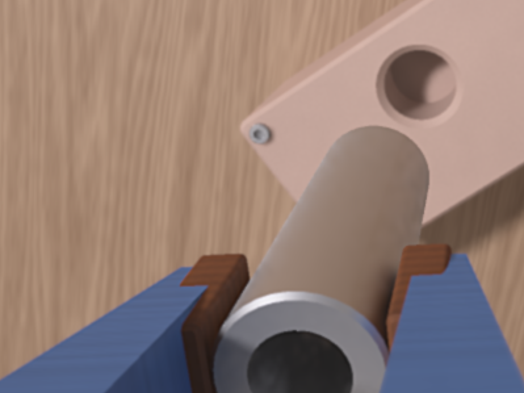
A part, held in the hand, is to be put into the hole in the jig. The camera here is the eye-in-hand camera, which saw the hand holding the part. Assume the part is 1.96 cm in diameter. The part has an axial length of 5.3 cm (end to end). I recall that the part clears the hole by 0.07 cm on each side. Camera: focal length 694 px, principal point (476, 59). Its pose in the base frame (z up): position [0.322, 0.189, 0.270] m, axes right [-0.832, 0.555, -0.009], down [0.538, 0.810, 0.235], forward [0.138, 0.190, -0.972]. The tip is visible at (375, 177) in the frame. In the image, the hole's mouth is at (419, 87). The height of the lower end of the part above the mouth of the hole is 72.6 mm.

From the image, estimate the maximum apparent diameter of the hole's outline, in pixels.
74 px
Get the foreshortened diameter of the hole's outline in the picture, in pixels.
70 px
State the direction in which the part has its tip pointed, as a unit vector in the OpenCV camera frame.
[0.01, -0.23, 0.97]
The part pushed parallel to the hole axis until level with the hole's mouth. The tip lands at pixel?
(414, 74)
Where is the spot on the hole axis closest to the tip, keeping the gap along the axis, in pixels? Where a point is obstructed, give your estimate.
(383, 196)
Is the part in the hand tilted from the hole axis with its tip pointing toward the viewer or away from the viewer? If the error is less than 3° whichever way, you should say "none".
none
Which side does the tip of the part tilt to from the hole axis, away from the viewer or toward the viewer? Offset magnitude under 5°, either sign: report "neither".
neither
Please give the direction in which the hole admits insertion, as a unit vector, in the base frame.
[0.00, 0.00, -1.00]
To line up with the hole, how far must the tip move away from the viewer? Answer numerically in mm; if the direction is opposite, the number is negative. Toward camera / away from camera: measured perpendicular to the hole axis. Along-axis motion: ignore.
3
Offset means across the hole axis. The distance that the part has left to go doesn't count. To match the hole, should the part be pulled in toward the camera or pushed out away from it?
Pushed out
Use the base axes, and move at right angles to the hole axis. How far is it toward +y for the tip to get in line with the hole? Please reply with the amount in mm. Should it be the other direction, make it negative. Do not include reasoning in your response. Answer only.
4
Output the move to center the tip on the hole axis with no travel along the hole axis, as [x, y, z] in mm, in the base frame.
[1.0, 4.0, 0.0]
